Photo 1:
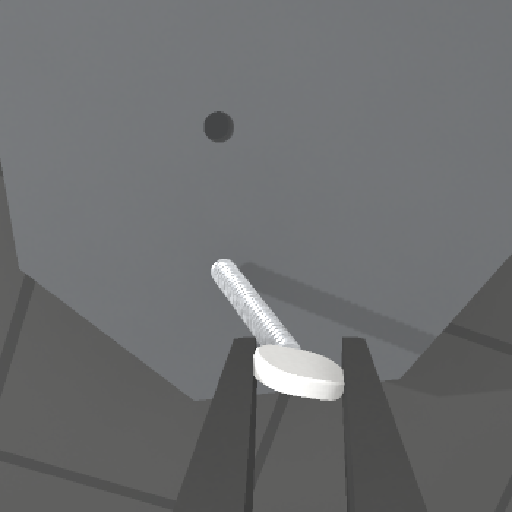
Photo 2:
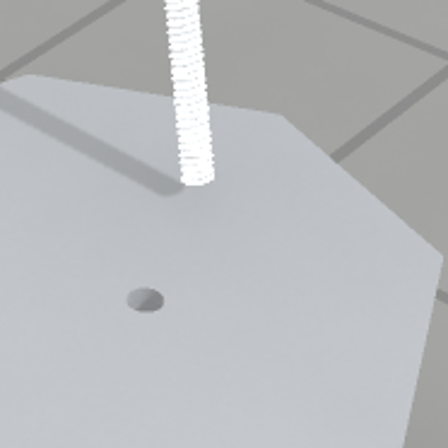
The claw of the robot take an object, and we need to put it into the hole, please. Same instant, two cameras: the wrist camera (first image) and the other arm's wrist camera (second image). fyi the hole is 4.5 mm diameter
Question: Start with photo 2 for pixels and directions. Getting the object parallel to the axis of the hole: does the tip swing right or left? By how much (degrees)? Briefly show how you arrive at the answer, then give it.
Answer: Tip at (198, 179)
20 mm back along its center line: (182, 14)
If it were straight, that would be at (215, 33)
The difference has a component of 34.4 px left
At about 8.79 px/mm, that's 34.4 / 8.79 = 3.9 mm
Its rear end leans asin(3.9 / 20) = 11° that way, so its tip points right
Final answer: left, 11 deg

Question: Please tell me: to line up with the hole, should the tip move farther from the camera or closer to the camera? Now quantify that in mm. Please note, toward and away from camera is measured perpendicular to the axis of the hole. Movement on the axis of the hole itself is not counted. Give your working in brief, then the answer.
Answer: Tip at (198, 179), hole at (145, 300)
Gap along the axis ≈ 3.0 mm
Pushed straight in, it lands at (195, 200)
Its miss has a component of 103.8 px farther from the camera
Scale that way ≈ 5.17 px/mm
Offset = 103.8 / 5.17 = 20.1 mm
Final answer: closer, 20.1 mm

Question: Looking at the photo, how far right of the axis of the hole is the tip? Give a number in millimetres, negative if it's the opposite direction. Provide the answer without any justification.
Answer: 4.7

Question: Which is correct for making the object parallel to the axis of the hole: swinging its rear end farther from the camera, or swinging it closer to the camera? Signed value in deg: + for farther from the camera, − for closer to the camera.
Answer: -17
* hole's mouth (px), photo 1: (219, 127)
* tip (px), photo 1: (222, 270)
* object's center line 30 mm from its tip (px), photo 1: (294, 364)
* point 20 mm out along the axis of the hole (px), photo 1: (223, 129)
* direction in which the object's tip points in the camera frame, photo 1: [-0.36, -0.47, 0.81]
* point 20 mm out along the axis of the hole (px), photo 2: (159, 154)
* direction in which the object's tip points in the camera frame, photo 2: [0.17, 0.86, 0.48]
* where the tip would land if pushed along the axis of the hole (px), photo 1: (222, 266)

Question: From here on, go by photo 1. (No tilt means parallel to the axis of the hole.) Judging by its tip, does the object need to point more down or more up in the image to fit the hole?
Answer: down

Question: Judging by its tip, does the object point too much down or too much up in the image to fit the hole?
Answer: up

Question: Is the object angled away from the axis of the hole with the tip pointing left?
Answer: yes
